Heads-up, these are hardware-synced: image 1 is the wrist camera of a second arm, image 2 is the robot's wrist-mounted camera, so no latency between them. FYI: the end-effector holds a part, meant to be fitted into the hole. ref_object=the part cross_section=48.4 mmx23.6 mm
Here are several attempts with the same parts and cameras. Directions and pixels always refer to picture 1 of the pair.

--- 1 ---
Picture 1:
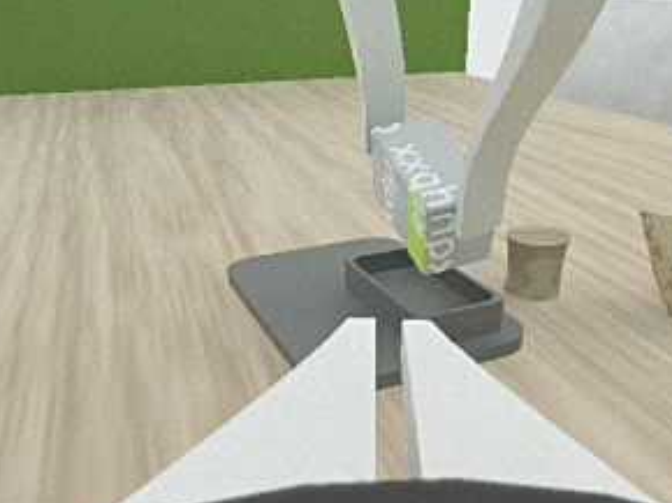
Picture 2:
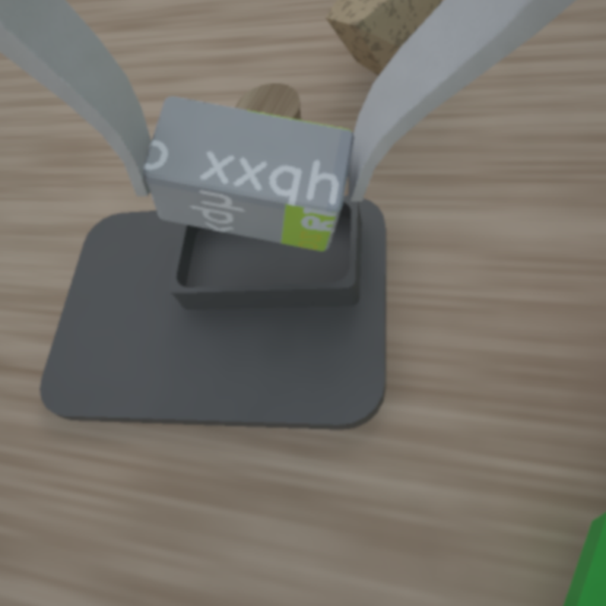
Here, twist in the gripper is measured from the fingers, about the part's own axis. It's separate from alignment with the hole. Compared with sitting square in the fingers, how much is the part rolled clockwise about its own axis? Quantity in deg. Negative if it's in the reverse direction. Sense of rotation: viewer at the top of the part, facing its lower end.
11
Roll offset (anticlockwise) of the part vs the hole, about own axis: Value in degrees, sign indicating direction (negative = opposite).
-7
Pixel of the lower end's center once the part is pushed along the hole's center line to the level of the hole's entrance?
(426, 277)
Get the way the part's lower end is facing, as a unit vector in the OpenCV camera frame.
[0.03, 0.67, 0.74]

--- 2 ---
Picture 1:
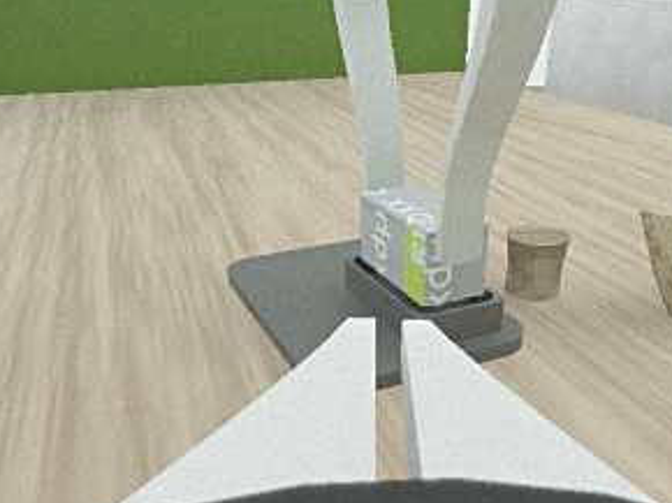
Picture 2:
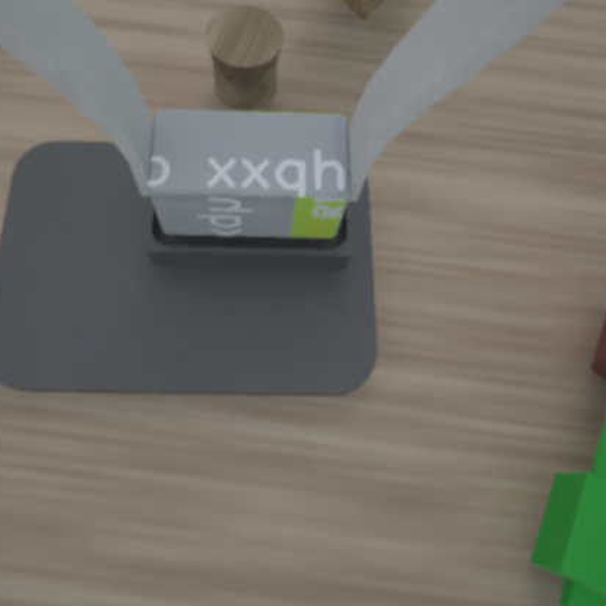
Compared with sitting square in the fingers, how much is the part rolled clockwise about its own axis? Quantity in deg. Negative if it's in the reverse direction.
0
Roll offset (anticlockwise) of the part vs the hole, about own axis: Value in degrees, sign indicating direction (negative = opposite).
0
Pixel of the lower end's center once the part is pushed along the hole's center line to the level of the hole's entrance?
(419, 276)
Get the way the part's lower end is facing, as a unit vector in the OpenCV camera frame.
[0.01, 0.88, 0.48]

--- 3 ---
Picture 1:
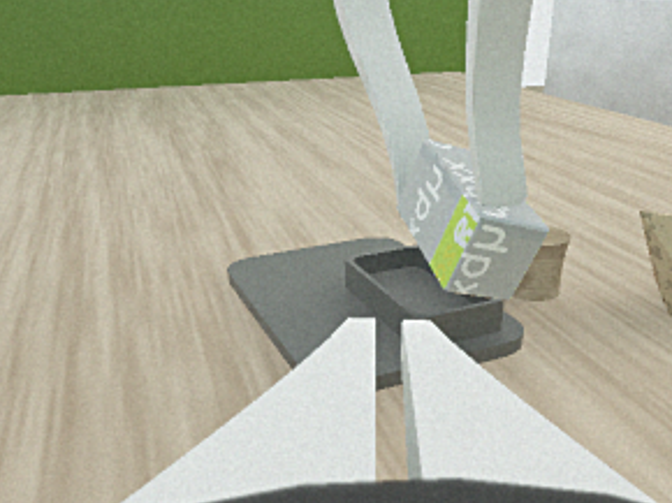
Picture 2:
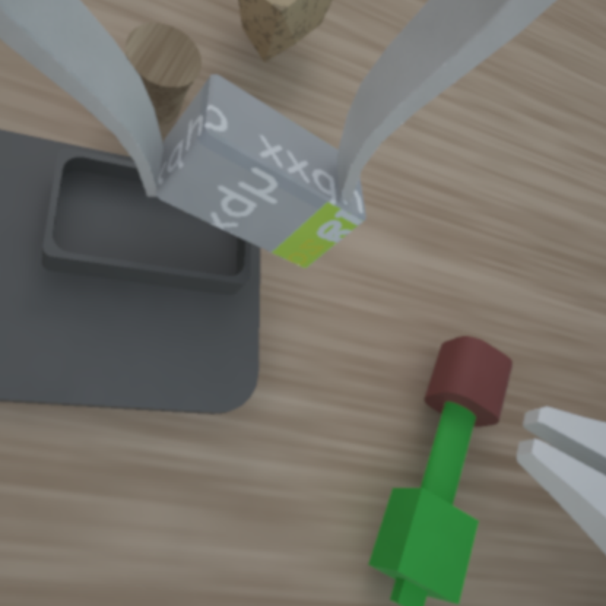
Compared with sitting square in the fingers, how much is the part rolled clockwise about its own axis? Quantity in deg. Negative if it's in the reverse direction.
-1
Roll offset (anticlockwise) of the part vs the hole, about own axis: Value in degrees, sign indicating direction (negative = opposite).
-8
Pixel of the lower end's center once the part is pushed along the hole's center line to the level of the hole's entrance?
(447, 297)
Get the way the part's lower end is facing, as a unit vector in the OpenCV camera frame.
[-0.34, 0.76, 0.56]

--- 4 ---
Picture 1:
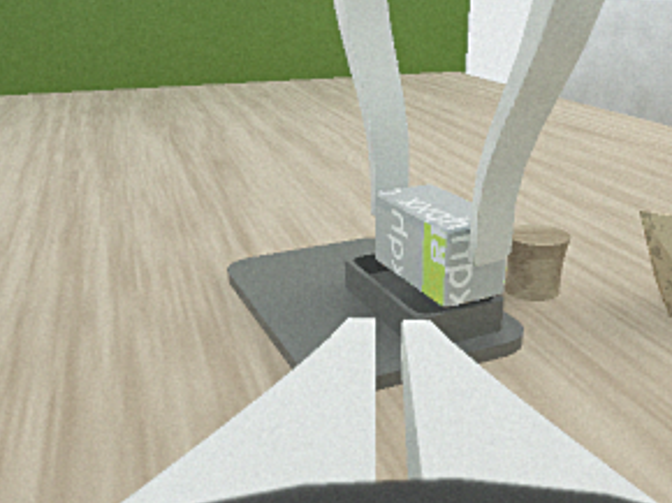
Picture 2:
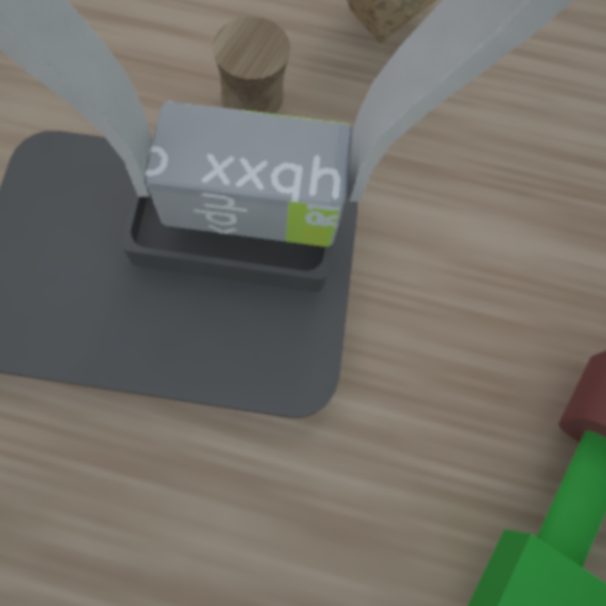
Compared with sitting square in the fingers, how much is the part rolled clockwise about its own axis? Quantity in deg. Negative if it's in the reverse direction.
7
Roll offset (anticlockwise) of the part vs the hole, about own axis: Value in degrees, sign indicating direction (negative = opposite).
1
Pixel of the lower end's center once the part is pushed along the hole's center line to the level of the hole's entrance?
(435, 280)
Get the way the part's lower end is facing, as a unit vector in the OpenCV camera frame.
[0.01, 0.88, 0.47]

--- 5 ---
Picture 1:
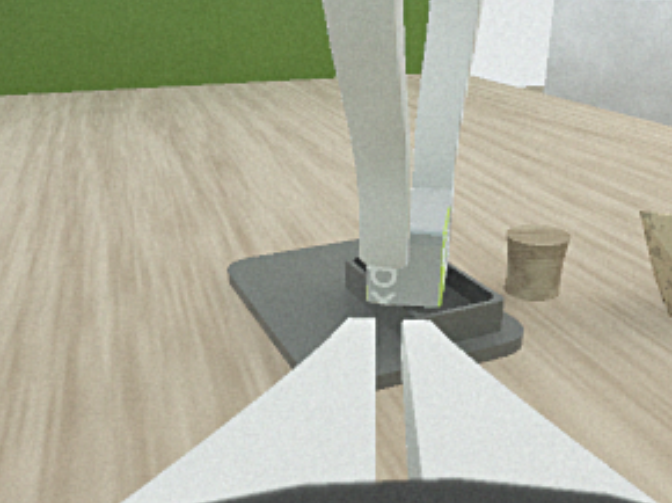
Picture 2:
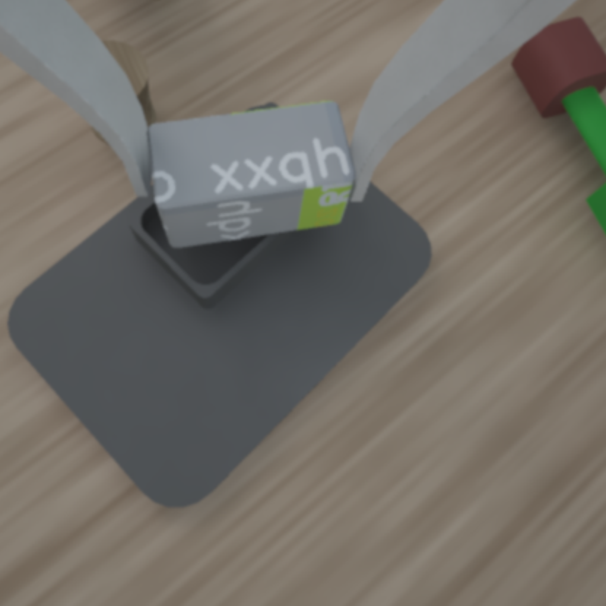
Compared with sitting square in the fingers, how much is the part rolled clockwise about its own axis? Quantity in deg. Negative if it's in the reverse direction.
-11
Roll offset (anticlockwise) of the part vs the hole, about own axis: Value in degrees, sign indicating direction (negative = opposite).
-35
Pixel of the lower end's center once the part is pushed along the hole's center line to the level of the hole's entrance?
(410, 279)
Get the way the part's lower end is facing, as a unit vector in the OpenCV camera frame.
[-0.01, 0.88, 0.48]
